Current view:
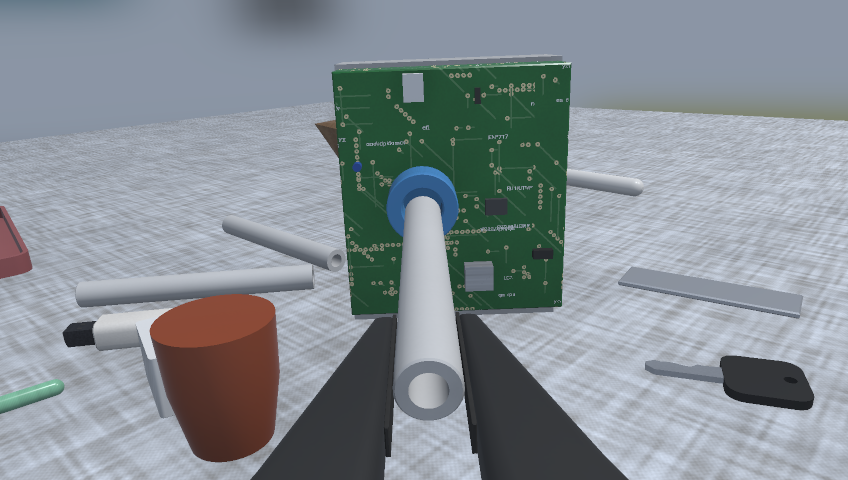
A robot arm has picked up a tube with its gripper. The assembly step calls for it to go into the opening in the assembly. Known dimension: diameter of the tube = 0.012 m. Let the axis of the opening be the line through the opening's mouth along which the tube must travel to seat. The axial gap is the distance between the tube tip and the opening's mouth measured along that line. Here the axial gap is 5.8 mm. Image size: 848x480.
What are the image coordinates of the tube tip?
[422, 213]

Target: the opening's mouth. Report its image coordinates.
[422, 209]

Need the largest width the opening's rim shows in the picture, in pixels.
40

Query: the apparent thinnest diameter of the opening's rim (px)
39

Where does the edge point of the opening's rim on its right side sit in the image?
[442, 208]

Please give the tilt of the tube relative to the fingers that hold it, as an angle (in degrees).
0

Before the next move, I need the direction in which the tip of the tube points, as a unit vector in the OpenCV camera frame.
[-0.01, -0.32, 0.95]

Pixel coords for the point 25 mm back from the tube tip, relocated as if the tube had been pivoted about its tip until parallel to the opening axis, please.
[423, 236]

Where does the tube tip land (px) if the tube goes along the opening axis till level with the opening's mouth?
[422, 208]
